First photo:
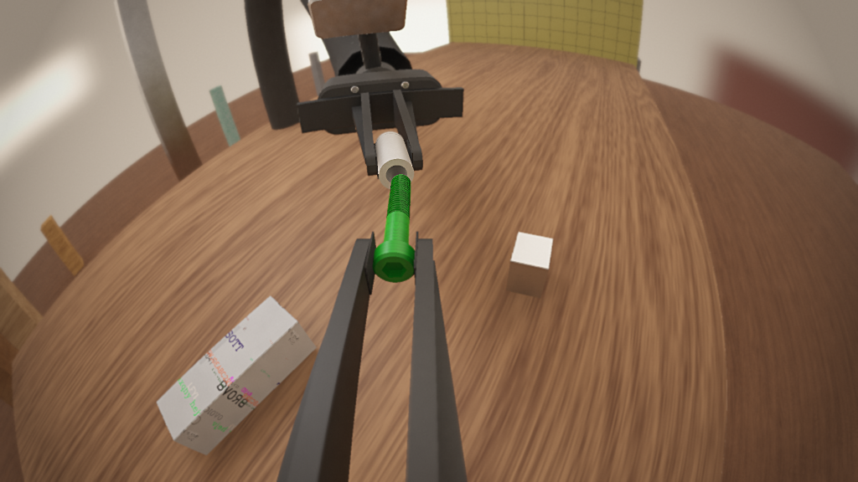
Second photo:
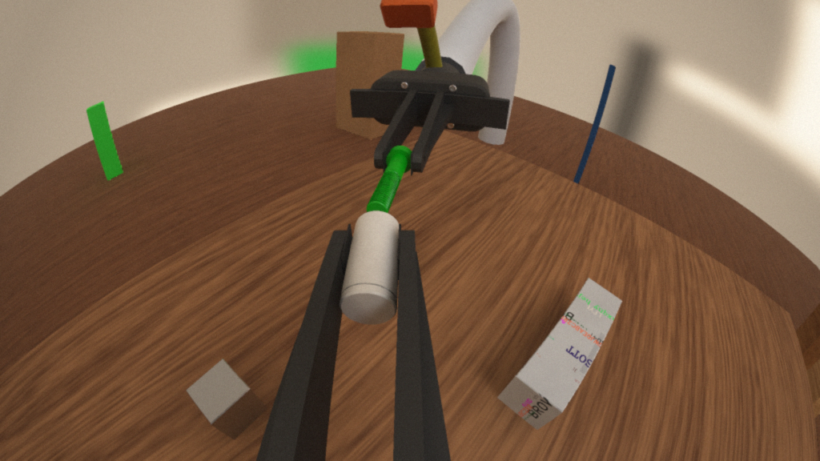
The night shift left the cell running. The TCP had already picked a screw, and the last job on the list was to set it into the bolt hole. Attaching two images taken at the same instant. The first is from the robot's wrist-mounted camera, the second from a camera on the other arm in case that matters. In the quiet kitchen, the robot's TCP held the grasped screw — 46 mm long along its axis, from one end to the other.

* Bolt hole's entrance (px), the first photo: (396, 174)
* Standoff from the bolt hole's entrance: 8.7 mm
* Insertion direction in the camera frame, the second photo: [0.00, 0.64, -0.77]
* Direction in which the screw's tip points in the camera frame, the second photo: [-0.16, 0.61, -0.78]
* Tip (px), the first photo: (401, 182)
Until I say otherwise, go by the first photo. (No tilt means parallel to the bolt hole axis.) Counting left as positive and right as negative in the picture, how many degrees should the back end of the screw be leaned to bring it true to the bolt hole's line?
-10°
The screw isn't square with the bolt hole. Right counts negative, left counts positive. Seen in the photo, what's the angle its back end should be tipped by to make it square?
-10°
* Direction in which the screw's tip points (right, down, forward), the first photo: [-0.03, -0.67, 0.74]
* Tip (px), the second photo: (376, 211)
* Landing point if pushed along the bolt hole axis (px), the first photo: (398, 172)
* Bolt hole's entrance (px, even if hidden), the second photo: (377, 229)
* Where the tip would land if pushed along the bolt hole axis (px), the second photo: (374, 226)
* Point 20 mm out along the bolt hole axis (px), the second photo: (381, 195)
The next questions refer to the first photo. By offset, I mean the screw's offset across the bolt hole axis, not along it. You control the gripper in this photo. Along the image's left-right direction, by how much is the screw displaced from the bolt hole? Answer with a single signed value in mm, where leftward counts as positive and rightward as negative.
-1.1 mm
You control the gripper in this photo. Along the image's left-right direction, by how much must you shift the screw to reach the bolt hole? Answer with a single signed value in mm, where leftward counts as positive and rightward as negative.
+1.1 mm
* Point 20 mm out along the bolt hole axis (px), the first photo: (402, 200)
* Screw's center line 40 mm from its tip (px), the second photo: (398, 162)
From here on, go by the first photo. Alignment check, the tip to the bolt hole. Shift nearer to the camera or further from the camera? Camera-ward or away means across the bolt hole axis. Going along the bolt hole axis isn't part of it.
Further
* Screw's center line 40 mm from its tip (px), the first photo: (395, 254)
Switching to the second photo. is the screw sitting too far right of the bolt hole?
no
